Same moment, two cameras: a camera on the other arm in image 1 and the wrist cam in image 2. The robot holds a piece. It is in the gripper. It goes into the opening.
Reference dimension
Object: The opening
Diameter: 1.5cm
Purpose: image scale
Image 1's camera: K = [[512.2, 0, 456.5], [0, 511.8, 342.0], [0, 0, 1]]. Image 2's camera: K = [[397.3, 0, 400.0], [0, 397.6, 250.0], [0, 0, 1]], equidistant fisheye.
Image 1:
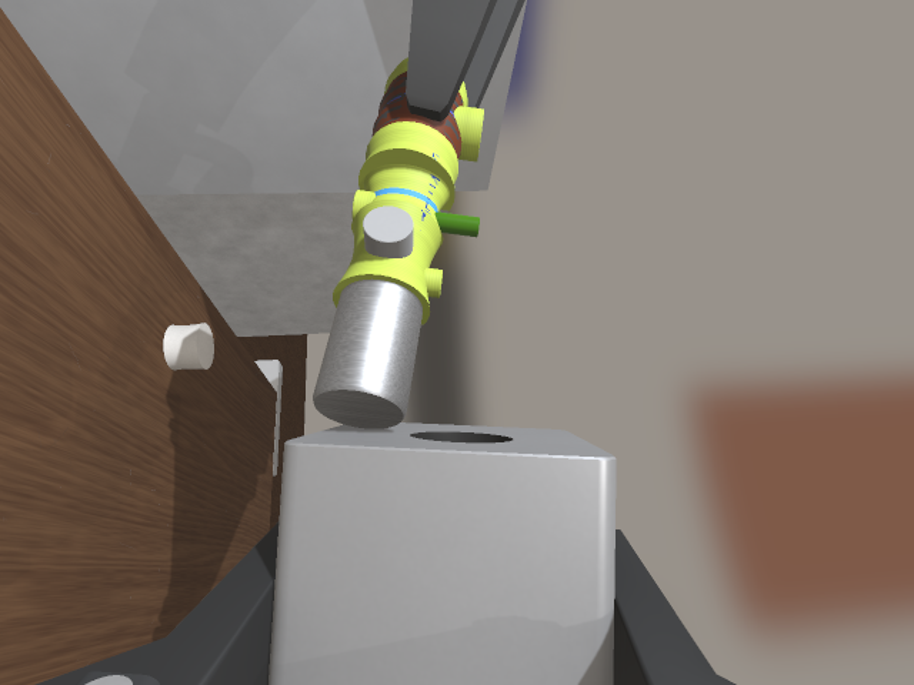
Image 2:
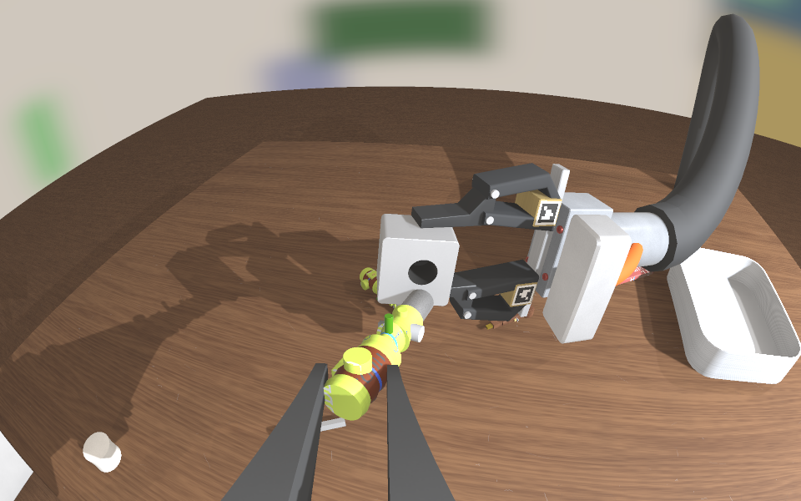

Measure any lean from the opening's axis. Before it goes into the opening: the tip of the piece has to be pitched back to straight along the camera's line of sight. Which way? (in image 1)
Away from the lens

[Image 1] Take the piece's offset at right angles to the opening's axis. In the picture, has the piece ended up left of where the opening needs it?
Yes

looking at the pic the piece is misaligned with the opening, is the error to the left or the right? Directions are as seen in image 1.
to the left

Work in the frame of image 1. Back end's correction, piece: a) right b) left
b
